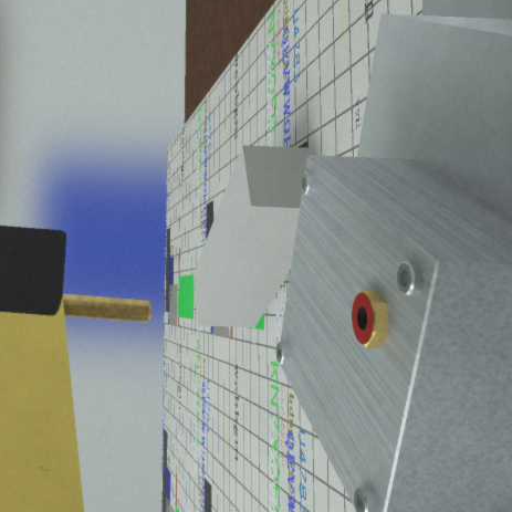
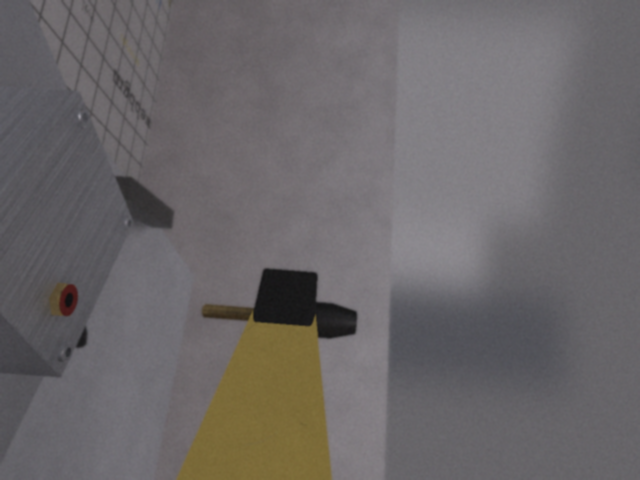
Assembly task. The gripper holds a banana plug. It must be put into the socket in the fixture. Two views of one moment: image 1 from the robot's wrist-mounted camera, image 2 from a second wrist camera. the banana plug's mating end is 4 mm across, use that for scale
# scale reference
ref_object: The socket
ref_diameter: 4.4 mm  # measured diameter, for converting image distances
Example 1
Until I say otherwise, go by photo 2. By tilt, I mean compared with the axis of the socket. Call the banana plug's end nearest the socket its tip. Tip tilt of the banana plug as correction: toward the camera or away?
As correction, the tip should be tilted 2° away from the camera.
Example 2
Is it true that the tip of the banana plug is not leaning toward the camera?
No
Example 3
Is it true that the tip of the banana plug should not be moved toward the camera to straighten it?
Yes
